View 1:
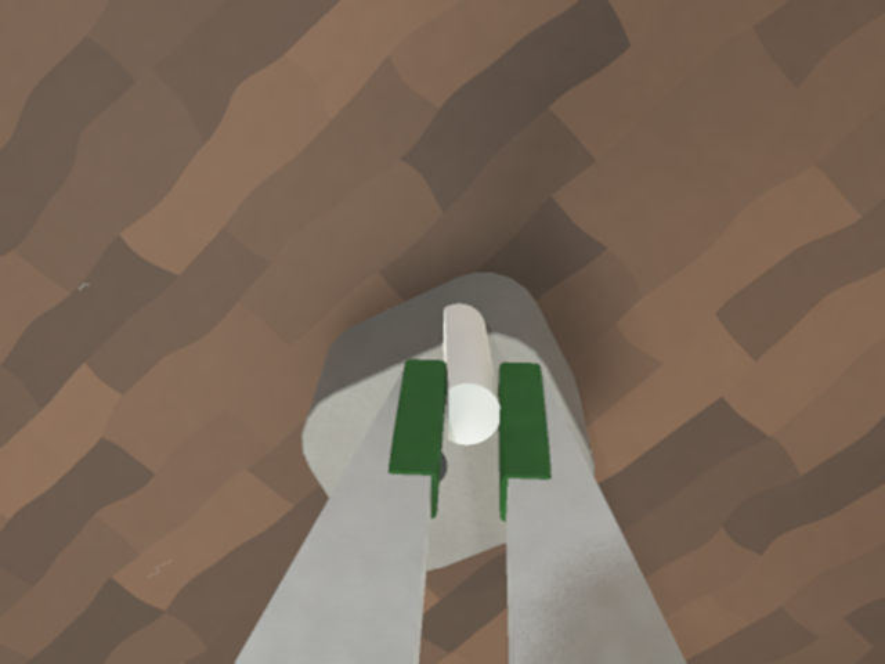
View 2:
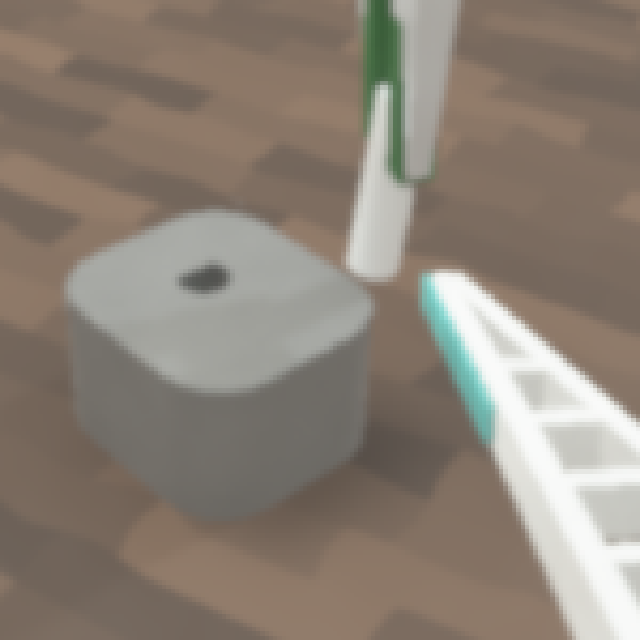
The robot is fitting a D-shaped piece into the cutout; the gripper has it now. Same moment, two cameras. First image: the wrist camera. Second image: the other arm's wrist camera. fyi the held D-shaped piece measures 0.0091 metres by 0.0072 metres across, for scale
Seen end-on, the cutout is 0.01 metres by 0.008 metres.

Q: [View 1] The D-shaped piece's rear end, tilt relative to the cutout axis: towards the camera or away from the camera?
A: Towards

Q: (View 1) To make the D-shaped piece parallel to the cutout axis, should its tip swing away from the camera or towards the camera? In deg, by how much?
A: Towards, 5.4°

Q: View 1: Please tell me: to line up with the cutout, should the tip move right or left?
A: Left

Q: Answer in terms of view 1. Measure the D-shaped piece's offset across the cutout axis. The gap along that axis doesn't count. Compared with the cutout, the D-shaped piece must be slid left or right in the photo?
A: Left

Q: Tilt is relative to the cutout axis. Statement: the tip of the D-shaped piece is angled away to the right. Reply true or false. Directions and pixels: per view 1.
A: false

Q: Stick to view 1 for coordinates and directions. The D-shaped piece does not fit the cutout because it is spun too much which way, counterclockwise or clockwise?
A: clockwise

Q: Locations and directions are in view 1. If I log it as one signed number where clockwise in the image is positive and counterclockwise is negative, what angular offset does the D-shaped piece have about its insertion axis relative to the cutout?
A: 27.8°

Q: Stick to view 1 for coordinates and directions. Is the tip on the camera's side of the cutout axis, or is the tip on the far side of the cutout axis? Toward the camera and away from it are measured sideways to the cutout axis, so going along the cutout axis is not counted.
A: Camera's side

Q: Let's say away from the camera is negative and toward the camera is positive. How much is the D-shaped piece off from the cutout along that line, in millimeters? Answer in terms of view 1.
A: +30.0 mm
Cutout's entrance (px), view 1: [421, 465]
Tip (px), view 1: [458, 329]
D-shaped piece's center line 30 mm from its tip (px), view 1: [465, 398]
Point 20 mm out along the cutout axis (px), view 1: [415, 530]
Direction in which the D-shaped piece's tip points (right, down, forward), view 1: [-0.02, -0.33, 0.94]
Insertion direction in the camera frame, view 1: [0.03, -0.42, 0.91]
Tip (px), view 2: [372, 265]
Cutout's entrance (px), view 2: [204, 277]
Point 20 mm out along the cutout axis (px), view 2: [203, 182]
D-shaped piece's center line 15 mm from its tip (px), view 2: [385, 195]
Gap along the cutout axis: 2.7 mm
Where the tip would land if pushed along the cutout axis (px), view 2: [371, 277]
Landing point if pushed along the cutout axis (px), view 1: [459, 322]
